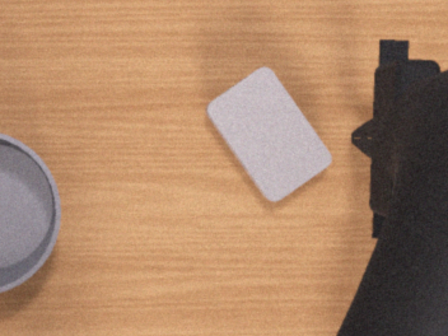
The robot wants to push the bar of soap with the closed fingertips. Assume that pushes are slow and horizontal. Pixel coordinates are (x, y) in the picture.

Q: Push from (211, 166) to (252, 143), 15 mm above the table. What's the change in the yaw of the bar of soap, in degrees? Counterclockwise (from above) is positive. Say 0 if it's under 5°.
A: 0
